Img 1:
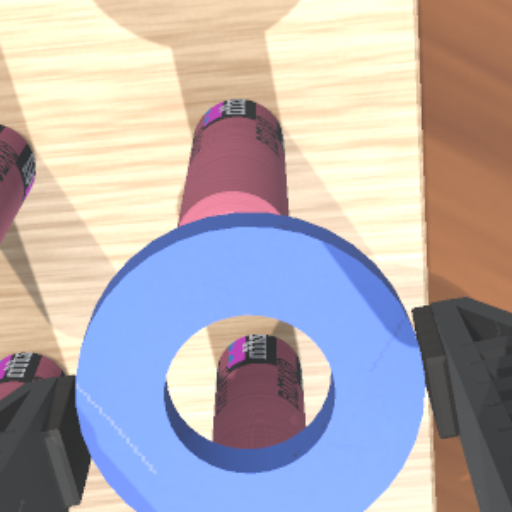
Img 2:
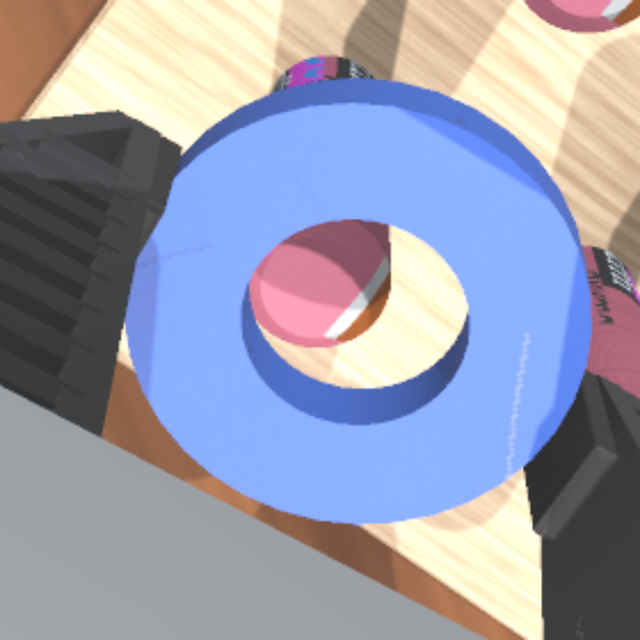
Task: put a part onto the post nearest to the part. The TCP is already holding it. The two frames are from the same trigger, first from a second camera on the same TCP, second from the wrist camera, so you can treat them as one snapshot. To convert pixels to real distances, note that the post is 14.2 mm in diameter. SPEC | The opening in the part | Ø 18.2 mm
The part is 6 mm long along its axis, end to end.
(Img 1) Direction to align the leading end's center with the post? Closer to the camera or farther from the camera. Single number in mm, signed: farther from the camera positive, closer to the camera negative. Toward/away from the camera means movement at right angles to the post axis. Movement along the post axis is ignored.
-8.2
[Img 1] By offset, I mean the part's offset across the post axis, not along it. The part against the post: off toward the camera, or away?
away
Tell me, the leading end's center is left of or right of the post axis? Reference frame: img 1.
Right
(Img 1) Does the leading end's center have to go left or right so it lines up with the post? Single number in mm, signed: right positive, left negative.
-2.3
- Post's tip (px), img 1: (232, 252)
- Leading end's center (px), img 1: (248, 374)
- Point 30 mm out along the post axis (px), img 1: (227, 351)
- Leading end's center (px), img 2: (358, 291)
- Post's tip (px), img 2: (315, 288)
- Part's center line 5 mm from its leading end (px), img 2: (355, 317)
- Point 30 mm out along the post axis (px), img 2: (304, 445)
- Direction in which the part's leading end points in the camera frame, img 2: [0.11, -0.41, 0.91]
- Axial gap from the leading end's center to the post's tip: 17.2 mm
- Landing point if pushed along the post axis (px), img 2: (359, 214)
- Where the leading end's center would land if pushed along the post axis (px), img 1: (249, 316)
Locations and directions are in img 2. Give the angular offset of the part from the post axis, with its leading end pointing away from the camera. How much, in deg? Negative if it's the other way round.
-1
